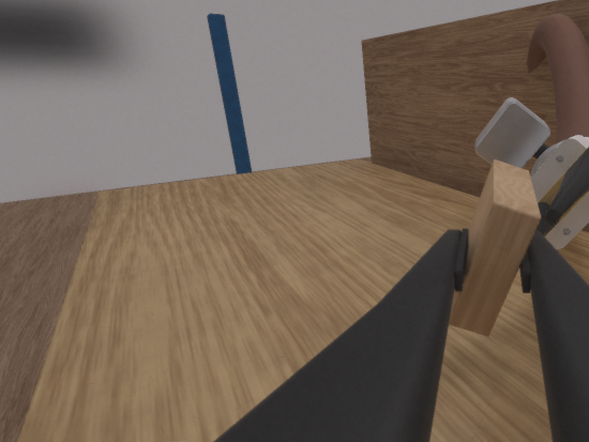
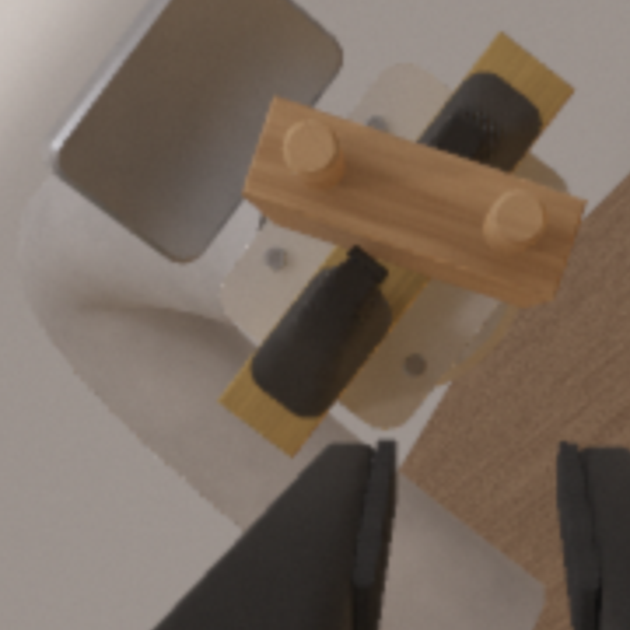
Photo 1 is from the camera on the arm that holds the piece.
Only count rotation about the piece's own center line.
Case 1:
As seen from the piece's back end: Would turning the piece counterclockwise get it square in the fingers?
Yes
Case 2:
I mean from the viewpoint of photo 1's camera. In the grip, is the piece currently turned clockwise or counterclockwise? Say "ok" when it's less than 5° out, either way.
Clockwise
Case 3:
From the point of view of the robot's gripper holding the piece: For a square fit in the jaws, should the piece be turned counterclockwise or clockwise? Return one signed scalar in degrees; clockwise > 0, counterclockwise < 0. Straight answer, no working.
-19
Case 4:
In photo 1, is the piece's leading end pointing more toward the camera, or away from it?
Away
